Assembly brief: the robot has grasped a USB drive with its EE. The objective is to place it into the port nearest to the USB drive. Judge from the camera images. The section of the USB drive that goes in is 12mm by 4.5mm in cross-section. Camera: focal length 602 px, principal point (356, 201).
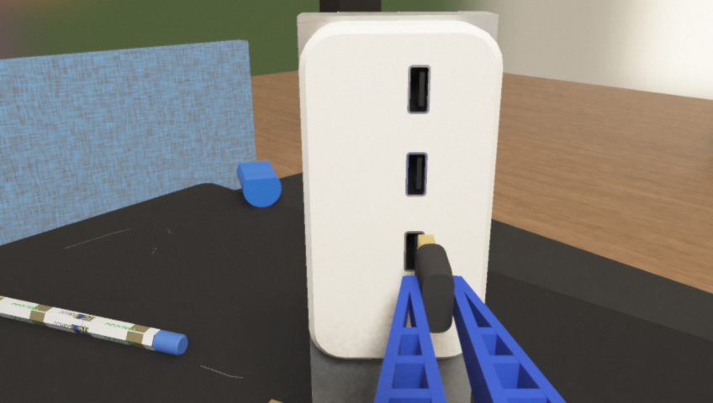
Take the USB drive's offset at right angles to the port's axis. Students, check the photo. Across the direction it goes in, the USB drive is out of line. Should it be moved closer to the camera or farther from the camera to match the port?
Farther
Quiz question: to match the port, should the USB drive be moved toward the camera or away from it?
Away from it
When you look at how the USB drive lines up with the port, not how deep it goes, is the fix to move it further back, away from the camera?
Yes
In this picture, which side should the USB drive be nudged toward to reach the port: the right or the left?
It should be nudged toward the left.
